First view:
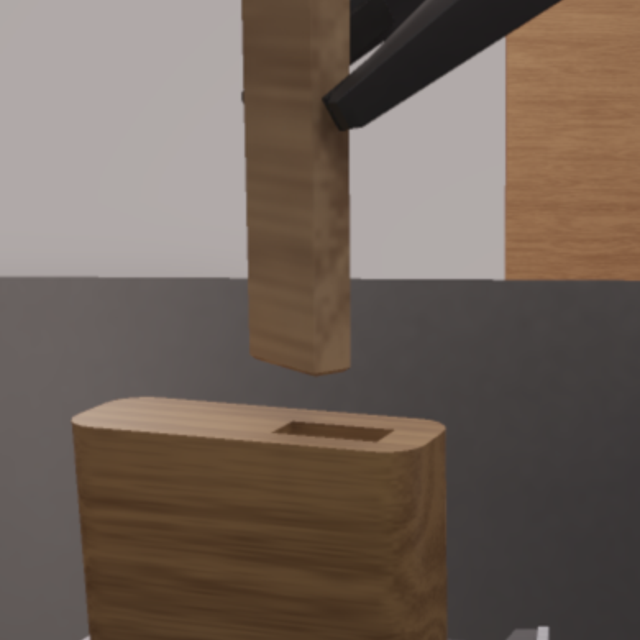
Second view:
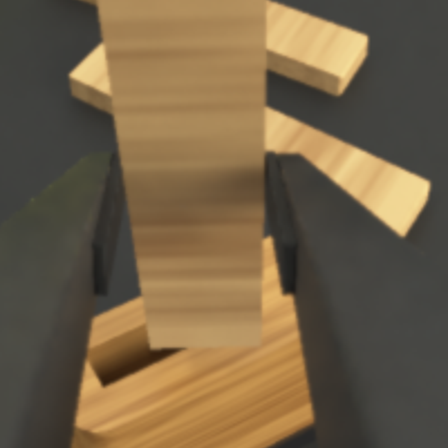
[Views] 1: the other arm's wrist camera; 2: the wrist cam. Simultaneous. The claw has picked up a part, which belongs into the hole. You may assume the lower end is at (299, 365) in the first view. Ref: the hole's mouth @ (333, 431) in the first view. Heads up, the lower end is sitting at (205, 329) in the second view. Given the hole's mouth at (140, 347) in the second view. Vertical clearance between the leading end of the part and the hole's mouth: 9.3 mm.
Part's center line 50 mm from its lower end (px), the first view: (295, 68)
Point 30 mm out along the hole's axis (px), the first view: (328, 254)
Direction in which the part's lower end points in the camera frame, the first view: [-0.04, 0.96, 0.27]
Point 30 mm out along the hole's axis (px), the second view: (128, 251)
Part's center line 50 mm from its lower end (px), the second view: (192, 139)
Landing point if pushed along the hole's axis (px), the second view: (206, 356)
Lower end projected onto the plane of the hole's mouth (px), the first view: (301, 416)
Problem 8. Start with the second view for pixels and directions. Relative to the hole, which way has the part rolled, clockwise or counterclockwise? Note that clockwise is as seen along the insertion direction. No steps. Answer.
Clockwise
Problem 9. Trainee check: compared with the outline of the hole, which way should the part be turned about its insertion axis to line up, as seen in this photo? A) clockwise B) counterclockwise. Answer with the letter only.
B
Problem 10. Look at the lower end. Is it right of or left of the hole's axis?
Right
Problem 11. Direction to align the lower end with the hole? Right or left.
Left
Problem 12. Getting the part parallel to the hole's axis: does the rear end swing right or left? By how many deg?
Right, 1.2 degrees
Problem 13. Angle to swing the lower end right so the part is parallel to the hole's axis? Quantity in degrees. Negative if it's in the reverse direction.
-1.2
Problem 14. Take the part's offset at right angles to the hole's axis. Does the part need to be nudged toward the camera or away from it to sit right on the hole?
Away from it
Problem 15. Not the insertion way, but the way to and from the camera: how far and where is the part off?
2.8 mm too close to the camera
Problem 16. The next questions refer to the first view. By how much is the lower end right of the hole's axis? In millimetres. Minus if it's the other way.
-5.4
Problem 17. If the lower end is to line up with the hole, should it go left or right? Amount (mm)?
Right, 5.4 mm
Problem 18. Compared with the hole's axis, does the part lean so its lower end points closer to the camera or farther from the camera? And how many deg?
Farther, 0.5 degrees
